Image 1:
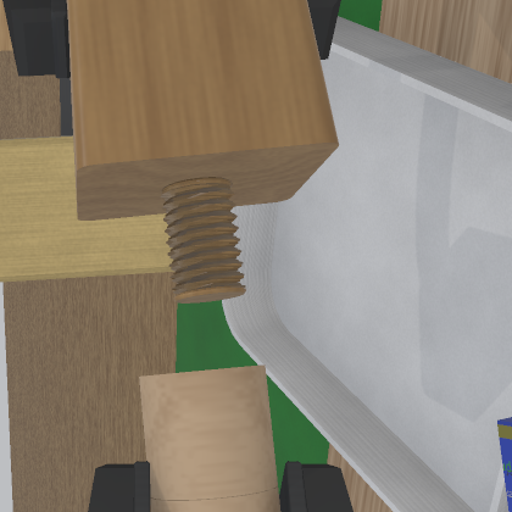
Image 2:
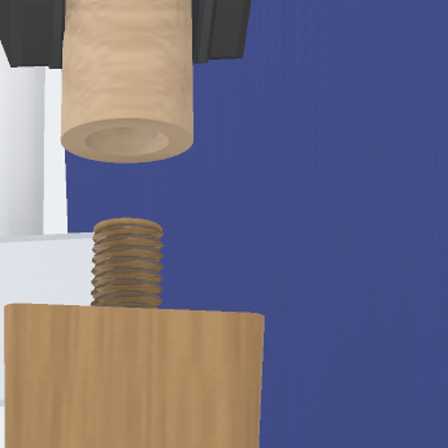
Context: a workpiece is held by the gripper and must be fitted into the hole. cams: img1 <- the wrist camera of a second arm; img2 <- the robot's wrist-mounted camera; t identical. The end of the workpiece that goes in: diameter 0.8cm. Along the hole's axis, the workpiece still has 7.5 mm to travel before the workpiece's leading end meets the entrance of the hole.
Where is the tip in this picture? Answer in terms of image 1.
[210, 297]
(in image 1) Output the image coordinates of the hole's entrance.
[201, 370]
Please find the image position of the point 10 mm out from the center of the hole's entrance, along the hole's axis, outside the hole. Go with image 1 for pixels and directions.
[193, 282]
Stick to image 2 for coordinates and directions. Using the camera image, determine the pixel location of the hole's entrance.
[126, 141]
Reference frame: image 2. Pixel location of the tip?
[128, 227]
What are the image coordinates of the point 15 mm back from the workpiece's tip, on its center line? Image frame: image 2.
[125, 360]
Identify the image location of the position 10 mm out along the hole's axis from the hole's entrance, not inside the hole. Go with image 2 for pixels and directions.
[126, 232]
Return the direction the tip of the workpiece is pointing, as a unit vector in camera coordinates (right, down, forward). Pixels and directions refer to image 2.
[0.04, -0.95, 0.29]
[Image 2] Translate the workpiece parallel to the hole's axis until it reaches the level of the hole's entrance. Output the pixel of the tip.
[128, 164]
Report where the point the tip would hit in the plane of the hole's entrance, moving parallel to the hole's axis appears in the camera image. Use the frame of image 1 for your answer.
[217, 369]
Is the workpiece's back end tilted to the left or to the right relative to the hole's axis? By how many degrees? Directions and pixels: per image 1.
left, 1°
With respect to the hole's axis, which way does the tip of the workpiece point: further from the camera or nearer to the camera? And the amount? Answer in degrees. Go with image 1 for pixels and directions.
nearer, 2°
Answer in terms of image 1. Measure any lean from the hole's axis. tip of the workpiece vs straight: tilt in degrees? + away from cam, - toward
-2°
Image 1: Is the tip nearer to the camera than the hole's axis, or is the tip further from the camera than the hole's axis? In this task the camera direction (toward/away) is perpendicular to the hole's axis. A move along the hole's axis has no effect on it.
nearer
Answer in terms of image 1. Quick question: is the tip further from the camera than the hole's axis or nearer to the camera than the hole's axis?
nearer
